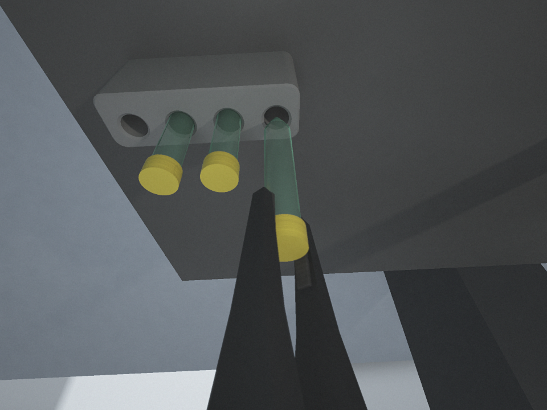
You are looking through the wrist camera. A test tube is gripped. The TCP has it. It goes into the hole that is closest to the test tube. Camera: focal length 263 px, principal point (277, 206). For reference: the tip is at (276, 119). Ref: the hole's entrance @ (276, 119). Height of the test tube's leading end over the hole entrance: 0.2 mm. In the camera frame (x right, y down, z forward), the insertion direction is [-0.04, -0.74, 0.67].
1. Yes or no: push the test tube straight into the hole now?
Yes. It's lined up and straight, so guide it straight in.
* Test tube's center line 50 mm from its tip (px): (278, 159)
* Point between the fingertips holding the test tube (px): (283, 208)
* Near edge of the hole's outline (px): (275, 107)
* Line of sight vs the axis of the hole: 30°
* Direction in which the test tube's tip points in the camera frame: [-0.03, -0.74, 0.67]
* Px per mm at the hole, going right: 1.3
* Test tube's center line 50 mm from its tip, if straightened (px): (279, 159)
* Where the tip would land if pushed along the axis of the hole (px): (276, 119)
